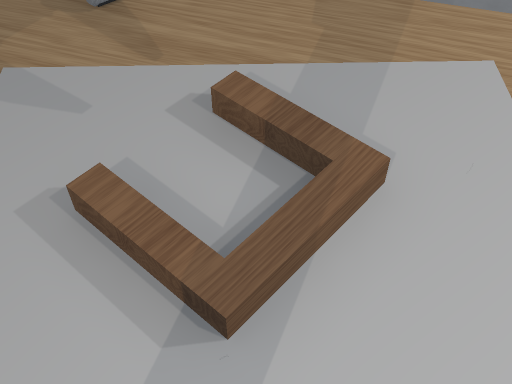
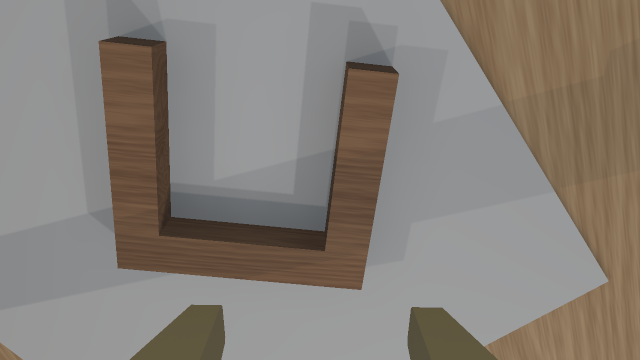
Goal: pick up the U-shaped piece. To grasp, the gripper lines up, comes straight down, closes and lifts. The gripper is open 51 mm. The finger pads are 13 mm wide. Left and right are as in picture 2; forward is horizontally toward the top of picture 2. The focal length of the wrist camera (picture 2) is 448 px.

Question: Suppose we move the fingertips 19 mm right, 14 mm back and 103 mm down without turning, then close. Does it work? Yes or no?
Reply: No
